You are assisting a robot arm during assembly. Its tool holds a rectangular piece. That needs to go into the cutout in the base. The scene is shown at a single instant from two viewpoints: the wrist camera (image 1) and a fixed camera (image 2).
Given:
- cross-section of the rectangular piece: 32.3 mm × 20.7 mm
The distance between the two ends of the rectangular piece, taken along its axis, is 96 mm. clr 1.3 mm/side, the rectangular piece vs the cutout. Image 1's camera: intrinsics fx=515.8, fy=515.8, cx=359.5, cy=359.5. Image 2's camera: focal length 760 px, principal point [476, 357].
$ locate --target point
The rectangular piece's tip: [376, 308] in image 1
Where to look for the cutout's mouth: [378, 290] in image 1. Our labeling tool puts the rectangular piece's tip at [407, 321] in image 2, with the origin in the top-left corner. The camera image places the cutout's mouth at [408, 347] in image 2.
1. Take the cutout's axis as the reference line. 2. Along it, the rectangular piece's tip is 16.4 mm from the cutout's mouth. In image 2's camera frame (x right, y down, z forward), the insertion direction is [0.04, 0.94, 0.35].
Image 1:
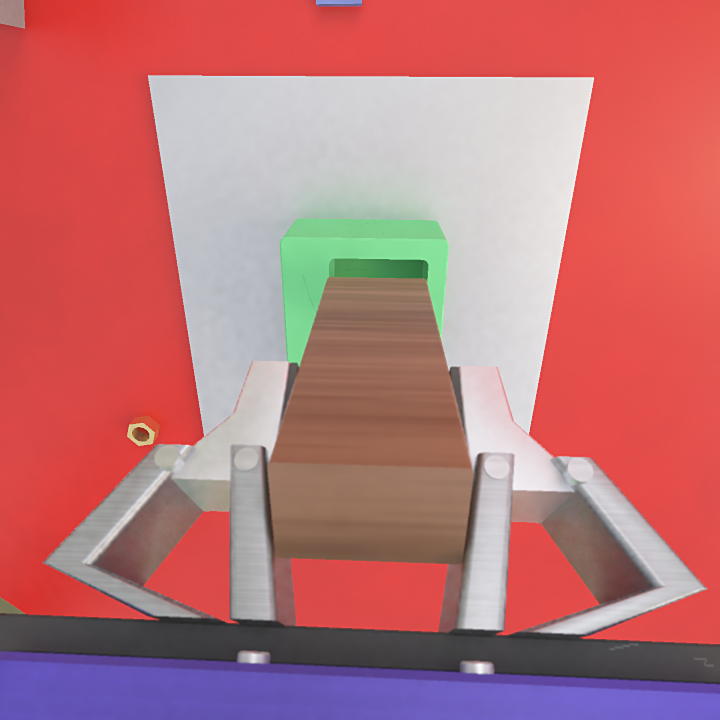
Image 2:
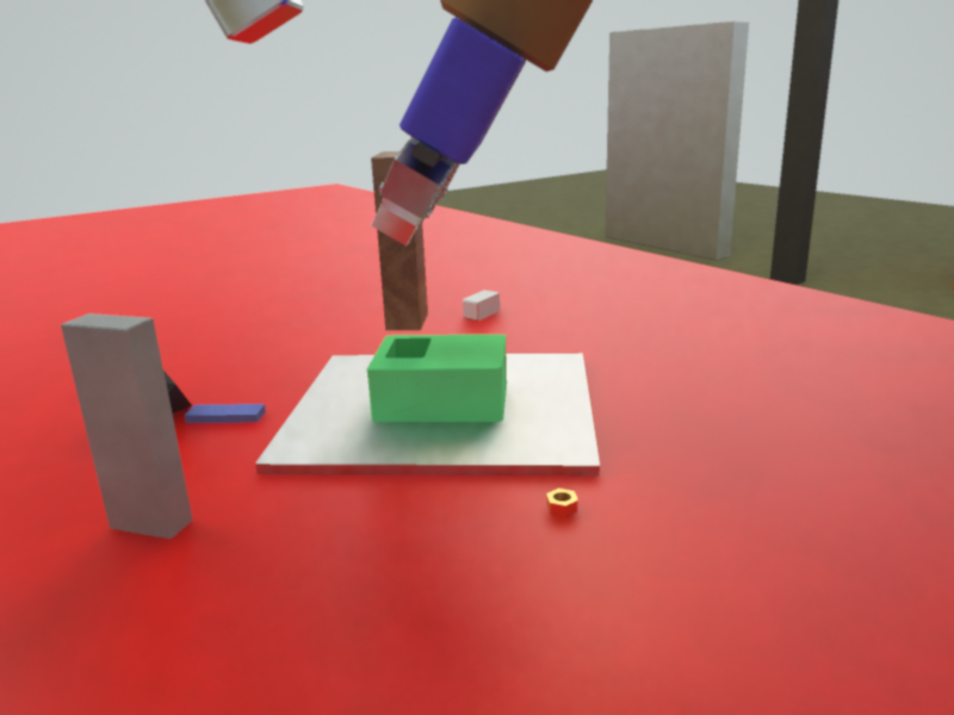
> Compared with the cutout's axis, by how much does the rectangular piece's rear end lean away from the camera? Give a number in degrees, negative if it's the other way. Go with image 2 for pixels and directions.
0
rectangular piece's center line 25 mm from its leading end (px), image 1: [375, 339]
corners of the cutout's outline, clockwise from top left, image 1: [328, 258], [428, 259], [424, 322], [330, 320]
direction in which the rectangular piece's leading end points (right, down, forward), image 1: [0.04, -0.45, 0.89]
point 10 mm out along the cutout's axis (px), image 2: [407, 331]
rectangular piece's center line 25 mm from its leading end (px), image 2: [404, 280]
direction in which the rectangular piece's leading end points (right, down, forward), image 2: [0.04, 0.93, 0.35]
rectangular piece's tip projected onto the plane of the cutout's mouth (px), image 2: [409, 348]
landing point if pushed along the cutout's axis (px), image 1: [376, 291]
